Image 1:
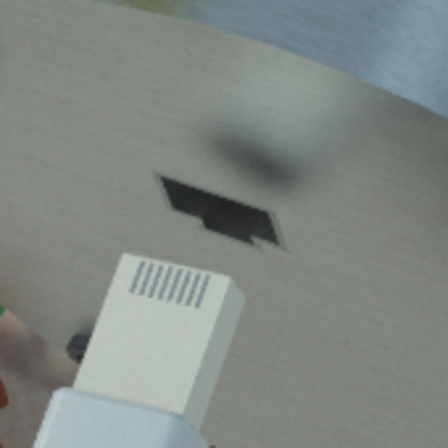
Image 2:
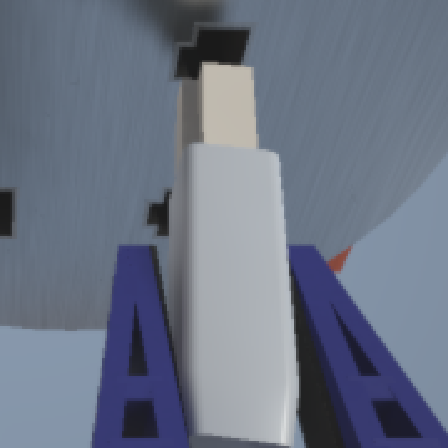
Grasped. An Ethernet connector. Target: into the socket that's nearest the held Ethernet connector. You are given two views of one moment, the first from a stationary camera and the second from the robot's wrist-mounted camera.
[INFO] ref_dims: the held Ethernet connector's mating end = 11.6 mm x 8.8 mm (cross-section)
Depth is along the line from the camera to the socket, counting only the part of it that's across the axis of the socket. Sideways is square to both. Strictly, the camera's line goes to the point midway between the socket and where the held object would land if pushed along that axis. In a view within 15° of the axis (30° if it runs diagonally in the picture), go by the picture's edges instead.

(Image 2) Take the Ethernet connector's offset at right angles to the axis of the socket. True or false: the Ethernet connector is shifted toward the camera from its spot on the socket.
True
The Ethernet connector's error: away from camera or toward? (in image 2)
Toward the camera.
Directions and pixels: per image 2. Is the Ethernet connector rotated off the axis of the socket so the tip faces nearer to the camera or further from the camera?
Nearer
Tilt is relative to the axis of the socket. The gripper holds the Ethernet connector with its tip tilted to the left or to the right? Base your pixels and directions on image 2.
The tip is tilted to the right.
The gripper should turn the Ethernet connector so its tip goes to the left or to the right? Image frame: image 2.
So the tip goes to the left.
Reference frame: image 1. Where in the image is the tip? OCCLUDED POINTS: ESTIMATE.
(185, 274)
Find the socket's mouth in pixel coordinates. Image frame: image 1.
(220, 210)
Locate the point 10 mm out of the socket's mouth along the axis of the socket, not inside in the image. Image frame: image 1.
(174, 294)
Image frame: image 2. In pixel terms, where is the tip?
(218, 93)
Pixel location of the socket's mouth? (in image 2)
(217, 62)
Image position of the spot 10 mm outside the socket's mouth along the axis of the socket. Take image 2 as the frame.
(230, 108)
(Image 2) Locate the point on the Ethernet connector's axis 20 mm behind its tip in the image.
(222, 210)
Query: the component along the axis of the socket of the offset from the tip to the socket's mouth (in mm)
7.2 mm
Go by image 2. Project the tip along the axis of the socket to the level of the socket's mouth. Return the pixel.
(209, 60)
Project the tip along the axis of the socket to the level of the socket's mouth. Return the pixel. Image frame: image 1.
(218, 214)
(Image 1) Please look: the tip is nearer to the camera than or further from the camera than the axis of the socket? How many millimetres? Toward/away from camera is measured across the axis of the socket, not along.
Further, 1.2 mm
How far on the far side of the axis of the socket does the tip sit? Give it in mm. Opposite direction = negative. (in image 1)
1.2
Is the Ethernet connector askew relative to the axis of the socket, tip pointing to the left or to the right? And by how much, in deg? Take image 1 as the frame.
Left, 8.9°
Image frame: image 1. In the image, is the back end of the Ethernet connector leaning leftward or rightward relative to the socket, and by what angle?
Rightward, 8.9°
